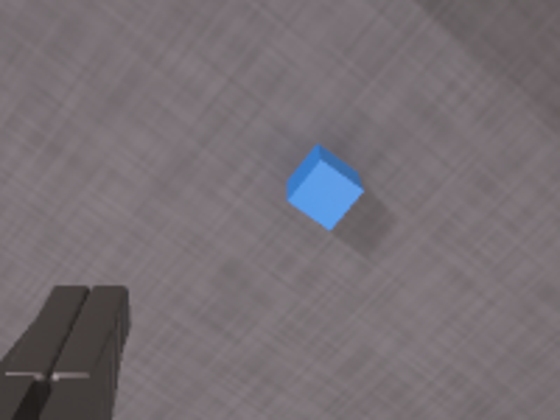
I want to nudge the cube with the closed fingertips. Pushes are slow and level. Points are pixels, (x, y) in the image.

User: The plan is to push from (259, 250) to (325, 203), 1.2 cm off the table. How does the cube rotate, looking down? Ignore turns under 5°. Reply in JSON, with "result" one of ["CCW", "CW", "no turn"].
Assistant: {"result": "CCW"}
